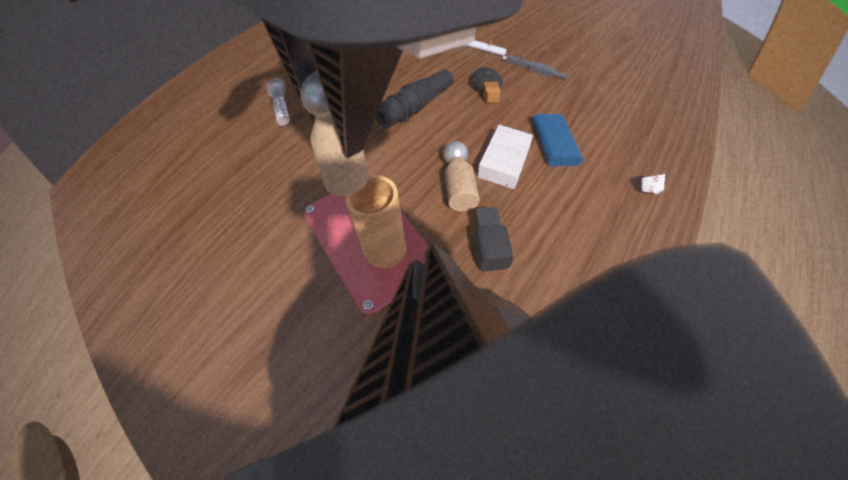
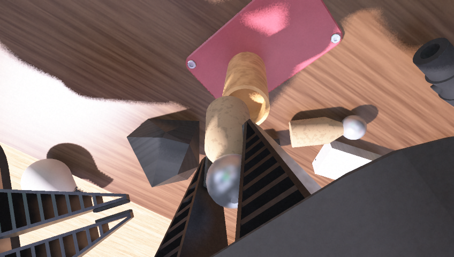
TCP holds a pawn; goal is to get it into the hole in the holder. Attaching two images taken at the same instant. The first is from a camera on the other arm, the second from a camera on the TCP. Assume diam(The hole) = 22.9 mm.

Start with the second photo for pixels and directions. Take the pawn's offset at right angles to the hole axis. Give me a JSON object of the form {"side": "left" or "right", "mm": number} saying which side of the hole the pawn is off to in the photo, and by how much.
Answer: {"side": "left", "mm": 8.4}
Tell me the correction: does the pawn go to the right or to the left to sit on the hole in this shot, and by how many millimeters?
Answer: To the right, 8.4 millimeters
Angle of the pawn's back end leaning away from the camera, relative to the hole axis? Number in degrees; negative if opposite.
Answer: -1
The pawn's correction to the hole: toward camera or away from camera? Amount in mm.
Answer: Away from camera, 6.4 mm.
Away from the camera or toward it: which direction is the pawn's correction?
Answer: Away from the camera.
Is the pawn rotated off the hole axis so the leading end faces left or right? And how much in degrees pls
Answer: 6 degrees left
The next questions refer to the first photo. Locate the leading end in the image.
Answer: (346, 180)
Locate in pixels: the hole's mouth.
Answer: (371, 195)
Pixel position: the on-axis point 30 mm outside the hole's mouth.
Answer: (361, 153)
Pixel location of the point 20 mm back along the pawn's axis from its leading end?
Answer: (337, 146)
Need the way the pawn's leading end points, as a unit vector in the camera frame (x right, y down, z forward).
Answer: [0.04, 0.61, 0.79]
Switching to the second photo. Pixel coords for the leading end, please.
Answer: (227, 114)
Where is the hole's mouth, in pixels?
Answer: (245, 107)
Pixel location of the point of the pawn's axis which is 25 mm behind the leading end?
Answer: (230, 145)
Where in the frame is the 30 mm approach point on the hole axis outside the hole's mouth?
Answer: (243, 139)
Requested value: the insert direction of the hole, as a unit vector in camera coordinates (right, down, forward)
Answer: [0.07, -0.54, 0.84]
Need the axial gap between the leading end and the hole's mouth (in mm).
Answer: 20.3
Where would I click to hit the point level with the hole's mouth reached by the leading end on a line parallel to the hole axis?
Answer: (230, 95)
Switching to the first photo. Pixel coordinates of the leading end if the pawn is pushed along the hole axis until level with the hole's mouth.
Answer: (354, 207)
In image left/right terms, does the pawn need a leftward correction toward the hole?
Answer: No
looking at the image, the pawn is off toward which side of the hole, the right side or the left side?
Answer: the left side
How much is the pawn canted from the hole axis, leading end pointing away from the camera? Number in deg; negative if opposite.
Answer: -6
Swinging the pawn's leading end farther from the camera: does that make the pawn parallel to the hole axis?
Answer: yes
